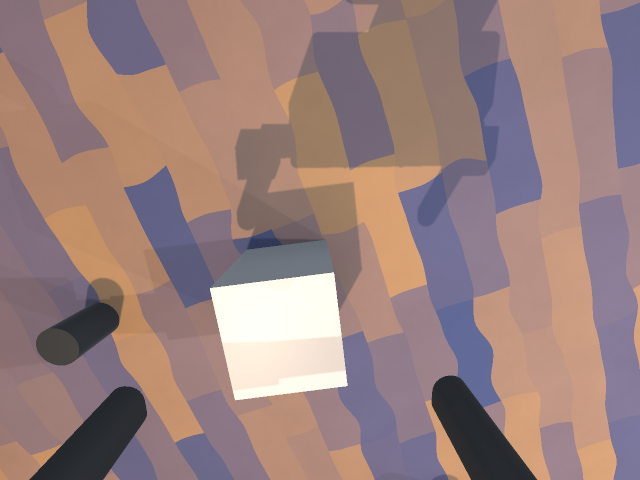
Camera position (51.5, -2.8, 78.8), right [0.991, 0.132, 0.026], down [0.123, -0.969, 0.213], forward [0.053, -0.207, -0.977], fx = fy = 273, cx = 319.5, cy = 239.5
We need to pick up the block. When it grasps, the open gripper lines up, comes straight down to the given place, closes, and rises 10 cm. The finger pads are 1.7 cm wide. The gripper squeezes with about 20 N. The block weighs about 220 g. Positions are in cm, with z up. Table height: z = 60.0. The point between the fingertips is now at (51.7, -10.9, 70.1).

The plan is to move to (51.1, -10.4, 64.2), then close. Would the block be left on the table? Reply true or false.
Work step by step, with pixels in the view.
Open fingertips: (197, 314) and (380, 308)
Their height above the table: 4.2 cm
Way in: clear.
The fingers overlap it by 2.9 cm from their tips.
Width at the pads: 5.7 cm
Once gripped, the pads press on it about 5° from head-on.
Weight: about 220 g
Center of mass: (288, 306), 0.2 cm horizontally from the middle of where it's gripped
The pads can hold that.
Answer: false

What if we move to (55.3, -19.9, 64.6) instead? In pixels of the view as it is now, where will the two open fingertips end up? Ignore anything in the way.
(254, 460) and (418, 454)

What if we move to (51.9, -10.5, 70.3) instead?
(148, 400) and (441, 389)

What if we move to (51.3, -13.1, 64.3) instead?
(197, 356) and (375, 351)

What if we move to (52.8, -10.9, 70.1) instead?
(177, 406) and (459, 397)

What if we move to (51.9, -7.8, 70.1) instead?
(151, 329) and (453, 321)

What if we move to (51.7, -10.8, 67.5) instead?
(180, 357) and (407, 350)

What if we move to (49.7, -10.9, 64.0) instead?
(172, 317) and (353, 312)

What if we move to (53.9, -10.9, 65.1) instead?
(241, 335) and (431, 329)
